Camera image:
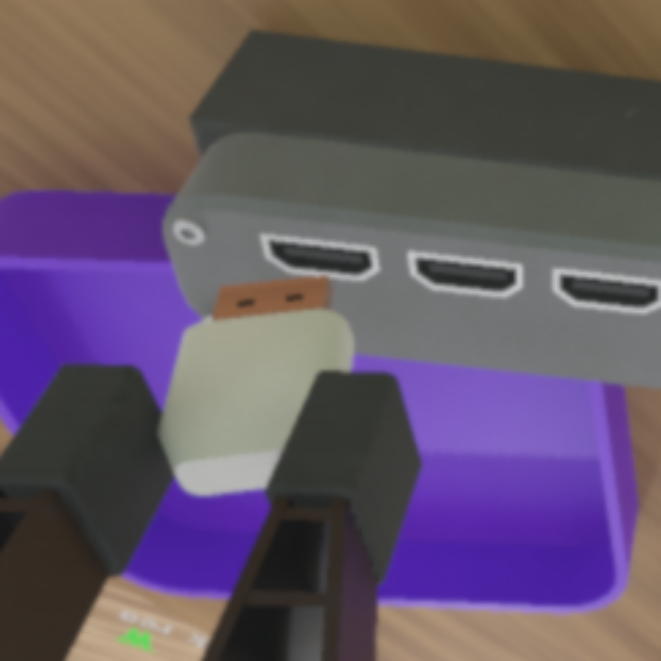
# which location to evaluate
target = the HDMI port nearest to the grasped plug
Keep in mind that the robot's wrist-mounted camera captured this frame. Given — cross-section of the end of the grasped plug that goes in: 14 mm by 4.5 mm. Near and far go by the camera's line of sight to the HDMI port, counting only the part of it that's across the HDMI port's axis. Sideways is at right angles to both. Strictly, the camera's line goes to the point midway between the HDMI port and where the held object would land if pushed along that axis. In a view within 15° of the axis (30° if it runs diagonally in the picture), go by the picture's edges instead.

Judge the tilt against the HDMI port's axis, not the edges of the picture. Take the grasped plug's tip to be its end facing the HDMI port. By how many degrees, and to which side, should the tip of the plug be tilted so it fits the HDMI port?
10° to the right

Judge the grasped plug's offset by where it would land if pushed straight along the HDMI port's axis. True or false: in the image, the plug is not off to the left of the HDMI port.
False

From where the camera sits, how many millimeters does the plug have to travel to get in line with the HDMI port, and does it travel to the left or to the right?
3 mm, to the right

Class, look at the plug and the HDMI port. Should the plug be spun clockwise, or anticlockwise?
clockwise

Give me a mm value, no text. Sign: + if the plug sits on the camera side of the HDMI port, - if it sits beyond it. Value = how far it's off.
3

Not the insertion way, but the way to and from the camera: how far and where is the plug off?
3 mm too close to the camera

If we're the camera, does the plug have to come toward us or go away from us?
away from us
